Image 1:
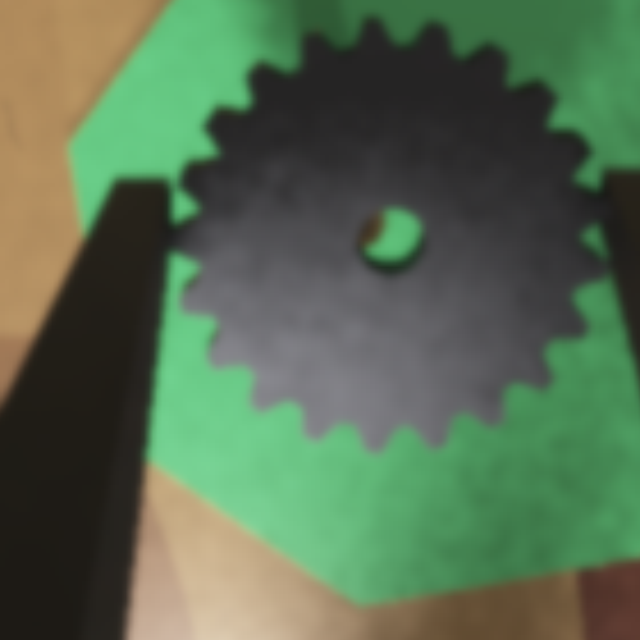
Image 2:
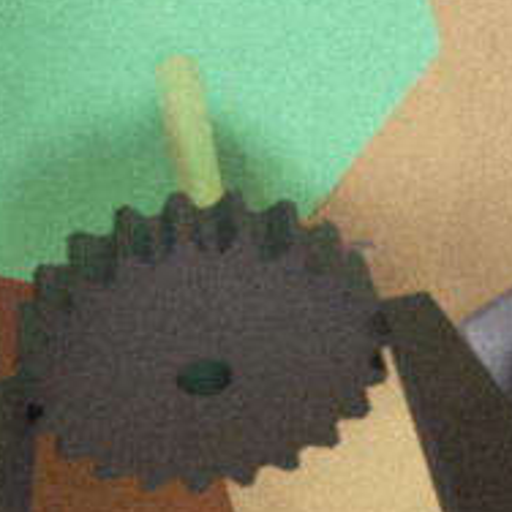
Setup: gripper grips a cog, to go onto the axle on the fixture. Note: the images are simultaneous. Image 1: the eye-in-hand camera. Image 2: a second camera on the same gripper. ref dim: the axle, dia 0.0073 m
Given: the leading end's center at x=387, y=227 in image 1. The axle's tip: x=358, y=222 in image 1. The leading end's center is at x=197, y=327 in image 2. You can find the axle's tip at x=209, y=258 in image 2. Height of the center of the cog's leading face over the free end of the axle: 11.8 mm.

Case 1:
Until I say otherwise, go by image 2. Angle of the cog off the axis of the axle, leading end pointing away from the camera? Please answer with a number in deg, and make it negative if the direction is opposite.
+7
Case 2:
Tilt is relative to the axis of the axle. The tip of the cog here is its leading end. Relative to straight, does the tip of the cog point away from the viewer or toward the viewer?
away
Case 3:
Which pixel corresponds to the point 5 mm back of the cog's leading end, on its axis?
x=200, y=353
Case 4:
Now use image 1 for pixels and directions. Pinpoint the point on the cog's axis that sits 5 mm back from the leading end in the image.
x=389, y=235
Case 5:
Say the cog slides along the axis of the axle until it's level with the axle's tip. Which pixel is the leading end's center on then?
x=384, y=221
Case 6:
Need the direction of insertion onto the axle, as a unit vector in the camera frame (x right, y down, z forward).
[0.00, 0.04, 1.00]
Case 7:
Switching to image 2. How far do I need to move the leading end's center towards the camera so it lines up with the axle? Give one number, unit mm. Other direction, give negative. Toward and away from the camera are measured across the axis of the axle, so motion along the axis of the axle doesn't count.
+0.3
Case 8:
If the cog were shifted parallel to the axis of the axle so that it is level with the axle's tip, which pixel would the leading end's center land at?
x=187, y=263
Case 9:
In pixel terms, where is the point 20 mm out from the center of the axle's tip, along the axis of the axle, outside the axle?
x=228, y=370
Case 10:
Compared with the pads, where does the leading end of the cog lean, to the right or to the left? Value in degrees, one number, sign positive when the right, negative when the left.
0
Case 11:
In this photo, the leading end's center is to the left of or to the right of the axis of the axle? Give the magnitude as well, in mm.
Left, 3.3 mm
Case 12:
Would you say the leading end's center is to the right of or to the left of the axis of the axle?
Left
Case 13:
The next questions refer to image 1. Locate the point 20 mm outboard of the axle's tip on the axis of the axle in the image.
x=362, y=233
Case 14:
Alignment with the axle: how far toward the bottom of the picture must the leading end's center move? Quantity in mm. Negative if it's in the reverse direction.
+0.1
